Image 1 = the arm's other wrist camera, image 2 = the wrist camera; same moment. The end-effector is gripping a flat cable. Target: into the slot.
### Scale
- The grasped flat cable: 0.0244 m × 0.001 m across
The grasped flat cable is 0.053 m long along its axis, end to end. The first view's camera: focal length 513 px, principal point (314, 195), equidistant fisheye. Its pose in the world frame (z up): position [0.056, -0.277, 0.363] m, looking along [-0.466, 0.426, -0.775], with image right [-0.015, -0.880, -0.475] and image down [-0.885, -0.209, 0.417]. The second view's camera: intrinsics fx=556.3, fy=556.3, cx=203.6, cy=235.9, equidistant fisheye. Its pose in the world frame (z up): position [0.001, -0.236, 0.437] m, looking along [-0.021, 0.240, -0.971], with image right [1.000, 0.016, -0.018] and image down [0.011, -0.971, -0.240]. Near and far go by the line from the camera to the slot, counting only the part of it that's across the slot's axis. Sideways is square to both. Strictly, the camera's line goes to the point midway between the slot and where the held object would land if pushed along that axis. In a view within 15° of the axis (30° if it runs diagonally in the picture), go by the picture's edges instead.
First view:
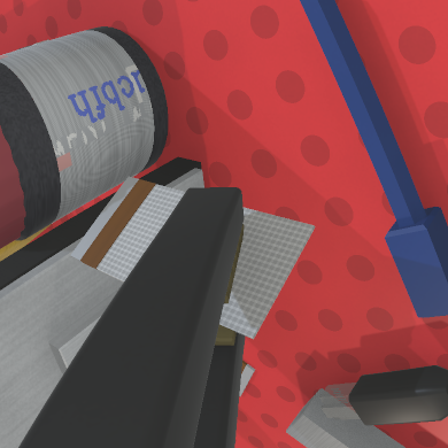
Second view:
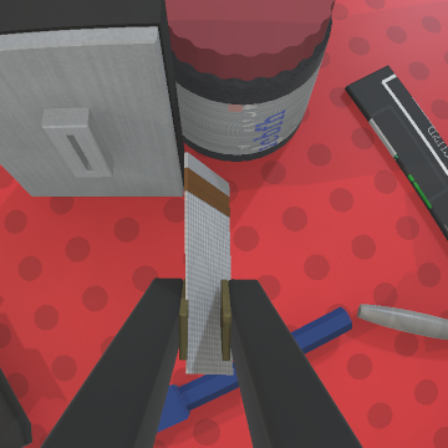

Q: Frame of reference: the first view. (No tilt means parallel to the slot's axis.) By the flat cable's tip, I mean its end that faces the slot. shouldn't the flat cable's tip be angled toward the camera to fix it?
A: yes
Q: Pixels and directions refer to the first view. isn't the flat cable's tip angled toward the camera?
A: no
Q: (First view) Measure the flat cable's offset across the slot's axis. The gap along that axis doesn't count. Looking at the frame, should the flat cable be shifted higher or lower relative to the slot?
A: Lower
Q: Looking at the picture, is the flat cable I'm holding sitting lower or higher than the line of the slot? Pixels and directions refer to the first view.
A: higher
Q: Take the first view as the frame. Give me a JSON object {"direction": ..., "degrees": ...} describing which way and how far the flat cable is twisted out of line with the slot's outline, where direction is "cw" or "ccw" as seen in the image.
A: {"direction": "ccw", "degrees": 26}
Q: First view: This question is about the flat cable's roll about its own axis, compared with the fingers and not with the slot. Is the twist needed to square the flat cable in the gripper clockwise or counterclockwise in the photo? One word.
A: clockwise
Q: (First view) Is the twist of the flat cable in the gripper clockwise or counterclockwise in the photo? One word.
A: counterclockwise
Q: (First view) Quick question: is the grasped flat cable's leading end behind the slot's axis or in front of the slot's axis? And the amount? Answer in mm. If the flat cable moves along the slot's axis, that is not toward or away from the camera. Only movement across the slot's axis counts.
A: 22.9 mm in front
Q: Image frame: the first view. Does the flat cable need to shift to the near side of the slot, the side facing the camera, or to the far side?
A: far
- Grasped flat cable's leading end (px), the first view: (100, 215)
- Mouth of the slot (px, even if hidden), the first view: (112, 328)
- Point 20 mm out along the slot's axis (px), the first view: (165, 356)
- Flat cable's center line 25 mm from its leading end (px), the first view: (173, 242)
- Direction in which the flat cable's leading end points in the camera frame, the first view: [-0.87, -0.19, 0.46]
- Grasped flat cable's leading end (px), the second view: (208, 169)
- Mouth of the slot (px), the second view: (80, 155)
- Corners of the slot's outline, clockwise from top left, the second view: (65, 135), (72, 135), (93, 171), (87, 171)
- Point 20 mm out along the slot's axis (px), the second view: (74, 228)
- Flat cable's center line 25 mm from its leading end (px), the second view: (209, 262)
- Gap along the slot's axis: 2.2 mm
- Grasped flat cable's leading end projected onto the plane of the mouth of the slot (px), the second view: (208, 161)
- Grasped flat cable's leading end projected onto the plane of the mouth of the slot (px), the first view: (95, 213)
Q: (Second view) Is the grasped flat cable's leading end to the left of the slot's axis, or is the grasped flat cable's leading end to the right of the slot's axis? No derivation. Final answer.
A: Right
